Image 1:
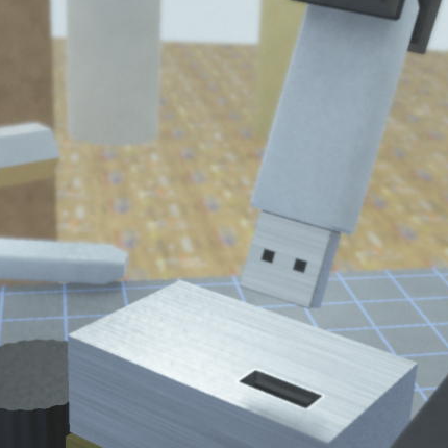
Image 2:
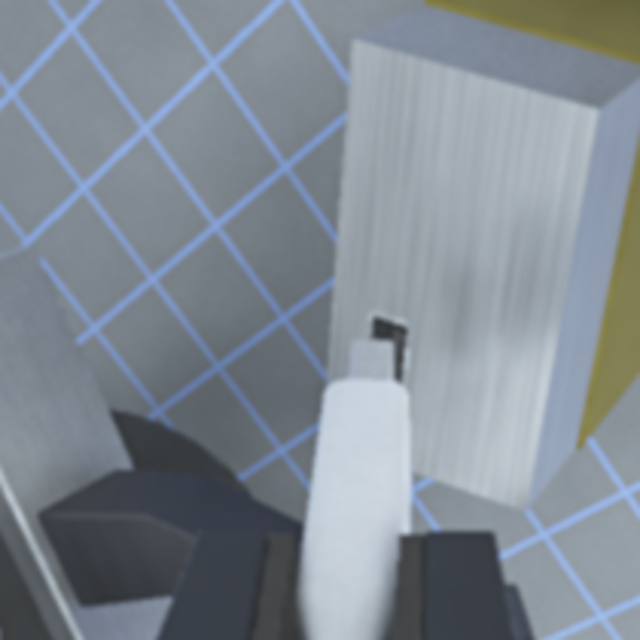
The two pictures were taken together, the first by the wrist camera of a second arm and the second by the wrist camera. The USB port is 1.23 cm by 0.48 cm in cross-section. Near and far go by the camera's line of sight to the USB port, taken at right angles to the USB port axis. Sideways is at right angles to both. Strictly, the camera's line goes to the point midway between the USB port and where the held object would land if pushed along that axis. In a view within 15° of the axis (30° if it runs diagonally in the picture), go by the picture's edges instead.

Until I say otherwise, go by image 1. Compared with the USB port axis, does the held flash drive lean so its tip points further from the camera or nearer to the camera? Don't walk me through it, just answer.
nearer

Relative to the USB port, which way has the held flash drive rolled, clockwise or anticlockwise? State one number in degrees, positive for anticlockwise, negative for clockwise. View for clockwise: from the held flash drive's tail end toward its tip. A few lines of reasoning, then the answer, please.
Across its tip, its midline runs from (244, 287) to (315, 309)
Matched to the USB port, that would run from (246, 287) to (313, 309)
So it's rolled about 7° anticlockwise
Final answer: 7

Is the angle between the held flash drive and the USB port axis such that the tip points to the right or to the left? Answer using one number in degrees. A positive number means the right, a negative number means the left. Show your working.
Tip at (279, 298)
30 mm back along its center line: (334, 105)
If it were straight, that would be at (292, 101)
The difference has a component of 43.5 px to the right
At about 6.96 px/mm, that's 43.5 / 6.96 = 6.2 mm
Its tail end leans asin(6.2 / 30) = 12° that way, so its tip points to the left
Final answer: -12

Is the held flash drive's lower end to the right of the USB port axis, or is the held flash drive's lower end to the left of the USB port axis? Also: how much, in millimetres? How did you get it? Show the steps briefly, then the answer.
Tip at (279, 298), USB port at (280, 388)
Gap along the axis ≈ 12.2 mm
Pushed straight in, it lands at (274, 369)
Its miss has a component of 7.2 px to the left
Scale that way ≈ 6.61 px/mm
Offset = 7.2 / 6.61 = 1.1 mm
Final answer: left, 1.1 mm

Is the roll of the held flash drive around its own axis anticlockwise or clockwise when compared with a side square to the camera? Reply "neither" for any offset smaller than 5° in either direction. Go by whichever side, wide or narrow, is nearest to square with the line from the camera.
clockwise

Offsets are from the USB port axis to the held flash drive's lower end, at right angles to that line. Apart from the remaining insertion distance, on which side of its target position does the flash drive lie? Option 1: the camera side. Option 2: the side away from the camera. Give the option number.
2

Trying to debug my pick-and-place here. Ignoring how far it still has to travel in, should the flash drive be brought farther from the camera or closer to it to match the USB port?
Closer
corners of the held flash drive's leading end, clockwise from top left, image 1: (237, 286), (250, 287), (320, 310), (309, 309)
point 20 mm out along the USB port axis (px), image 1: (288, 265)
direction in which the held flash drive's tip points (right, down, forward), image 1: [-0.28, 0.96, -0.01]
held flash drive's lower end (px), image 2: (374, 389)
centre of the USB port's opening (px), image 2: (385, 366)
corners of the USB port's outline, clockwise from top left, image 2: (371, 313), (408, 325), (398, 418), (363, 405)
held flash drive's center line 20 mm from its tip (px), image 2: (365, 484)
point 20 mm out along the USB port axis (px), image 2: (306, 437)
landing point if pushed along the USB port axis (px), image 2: (419, 348)

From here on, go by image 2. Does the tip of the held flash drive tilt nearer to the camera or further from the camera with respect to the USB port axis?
further
